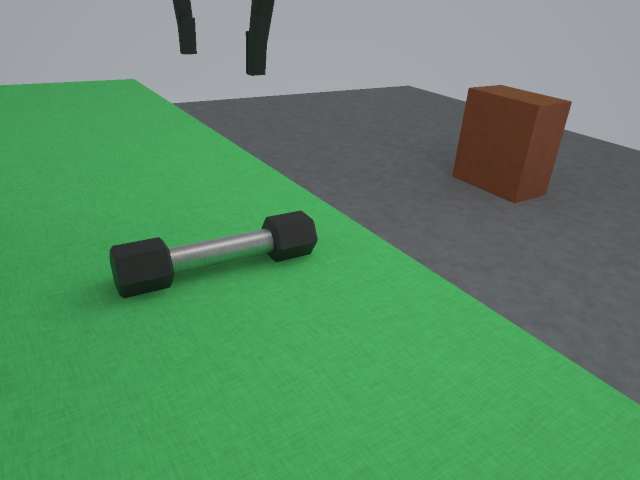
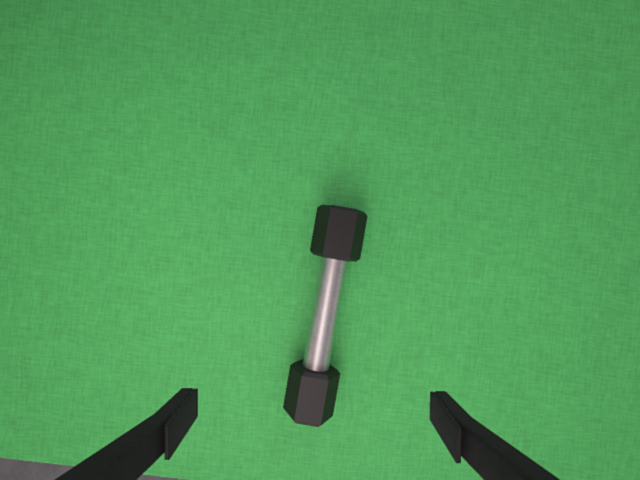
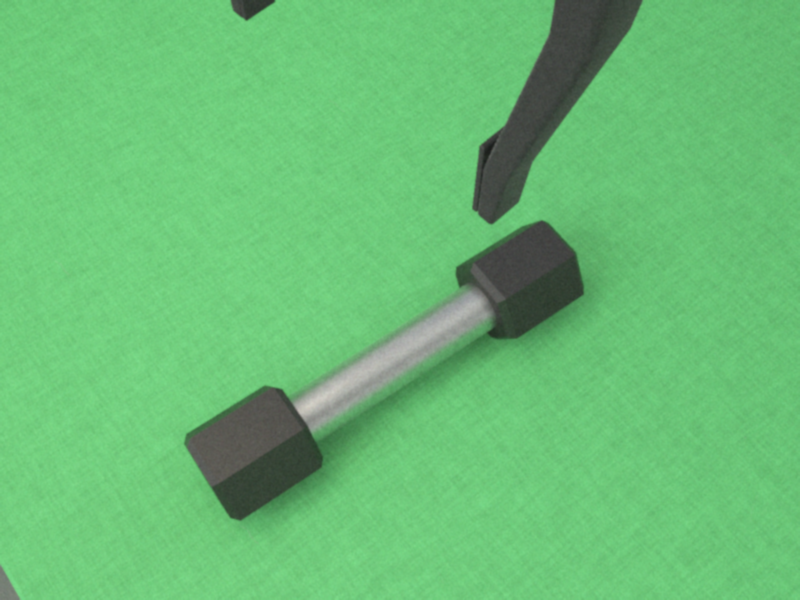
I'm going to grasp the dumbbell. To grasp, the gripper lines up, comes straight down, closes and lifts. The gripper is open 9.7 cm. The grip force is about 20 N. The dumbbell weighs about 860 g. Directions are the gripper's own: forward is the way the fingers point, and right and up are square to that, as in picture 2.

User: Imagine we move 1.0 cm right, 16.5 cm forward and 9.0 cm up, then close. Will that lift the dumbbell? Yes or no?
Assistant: No

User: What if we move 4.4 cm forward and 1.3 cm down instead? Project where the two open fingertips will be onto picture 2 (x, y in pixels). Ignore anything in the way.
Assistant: (225, 387) and (402, 389)

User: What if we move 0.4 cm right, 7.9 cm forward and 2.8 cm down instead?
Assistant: (244, 386) and (394, 388)

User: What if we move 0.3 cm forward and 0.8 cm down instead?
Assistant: (200, 418) and (426, 420)

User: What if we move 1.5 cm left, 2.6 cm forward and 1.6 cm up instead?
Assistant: (185, 344) and (382, 346)
